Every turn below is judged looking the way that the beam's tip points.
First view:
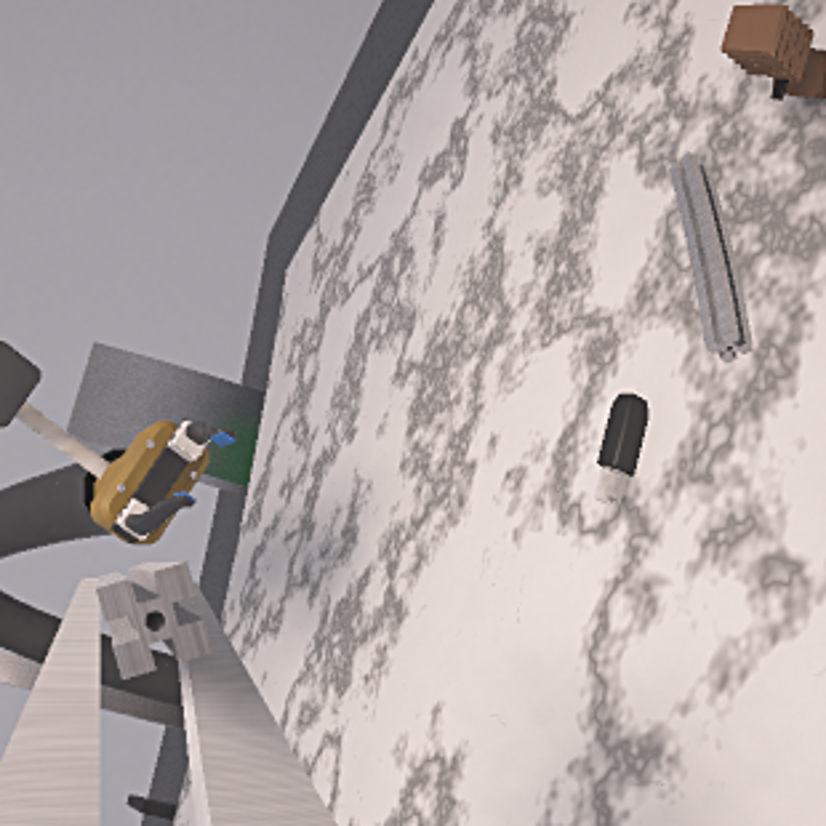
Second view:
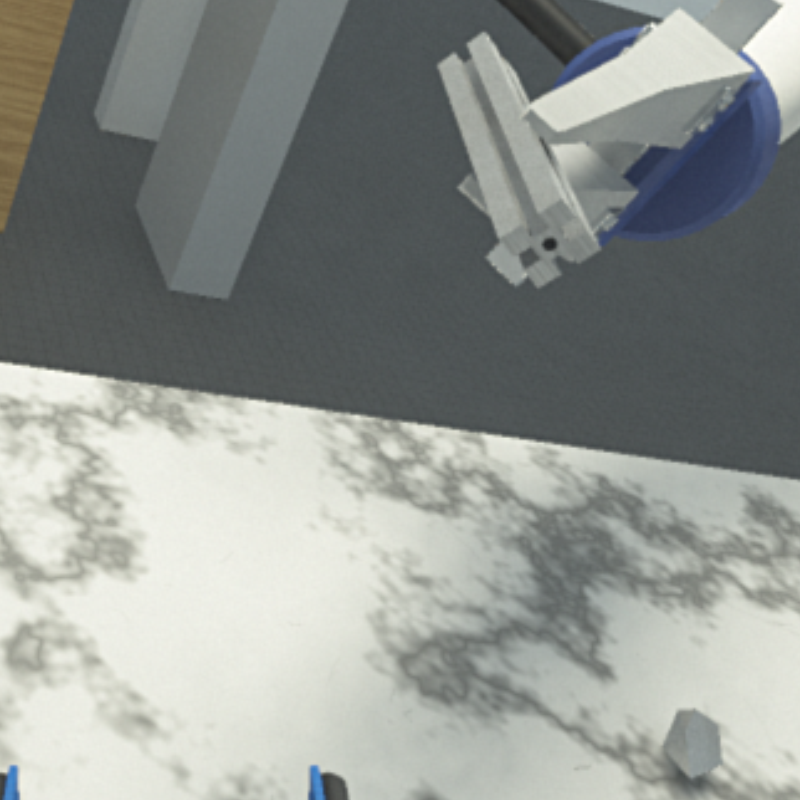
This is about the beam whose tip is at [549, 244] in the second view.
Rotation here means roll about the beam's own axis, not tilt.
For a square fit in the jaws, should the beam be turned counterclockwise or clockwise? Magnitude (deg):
clockwise, 17°

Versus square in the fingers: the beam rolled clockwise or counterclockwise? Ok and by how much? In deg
counterclockwise, 17°
